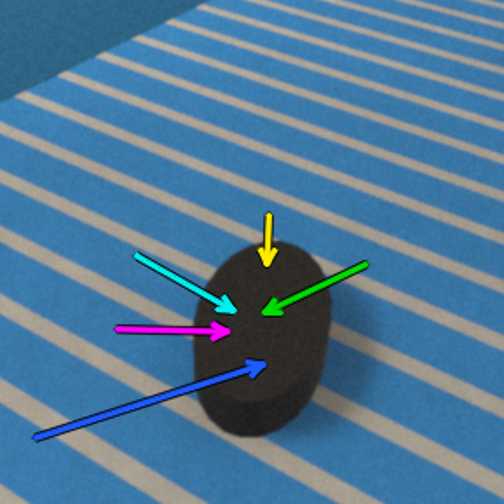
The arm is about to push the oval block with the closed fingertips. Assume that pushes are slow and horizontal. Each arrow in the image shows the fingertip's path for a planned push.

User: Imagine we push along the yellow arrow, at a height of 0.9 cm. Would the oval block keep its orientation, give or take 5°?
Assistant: Yes.
